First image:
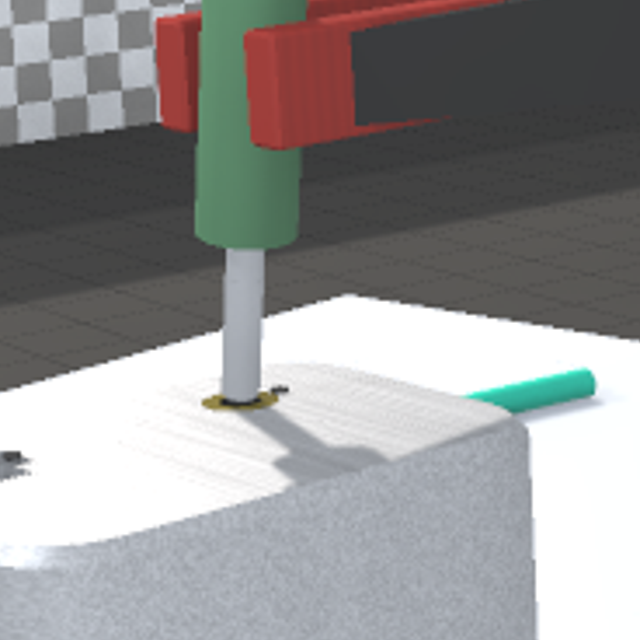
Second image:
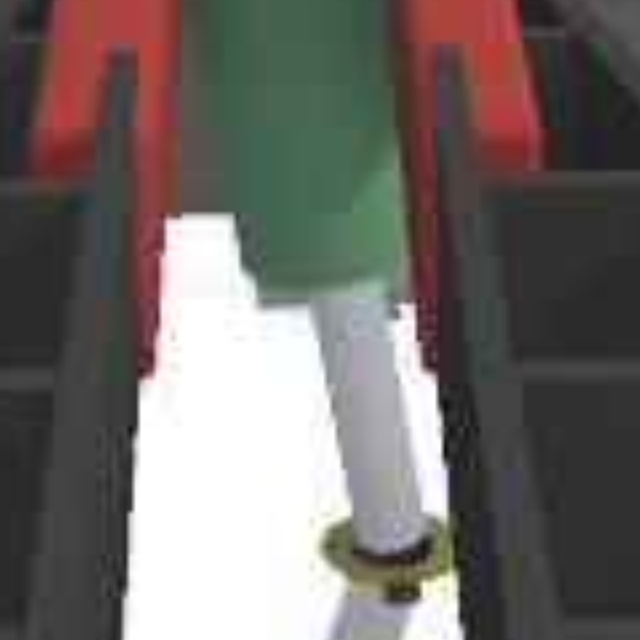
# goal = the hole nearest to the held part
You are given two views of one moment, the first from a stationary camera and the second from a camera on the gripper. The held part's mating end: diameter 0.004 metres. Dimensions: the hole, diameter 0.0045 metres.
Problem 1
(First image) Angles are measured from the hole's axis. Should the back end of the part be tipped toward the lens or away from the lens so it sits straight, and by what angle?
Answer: Away from the lens, 8°

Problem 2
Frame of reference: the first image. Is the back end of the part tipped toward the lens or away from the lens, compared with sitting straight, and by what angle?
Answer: Toward the lens, 8°

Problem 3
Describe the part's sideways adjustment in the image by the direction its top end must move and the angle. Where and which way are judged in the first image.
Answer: Left, 5°

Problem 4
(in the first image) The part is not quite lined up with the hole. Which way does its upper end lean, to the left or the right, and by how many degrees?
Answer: To the right, 5°

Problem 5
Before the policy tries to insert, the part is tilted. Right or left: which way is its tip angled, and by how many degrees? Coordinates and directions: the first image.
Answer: Left, 5 degrees
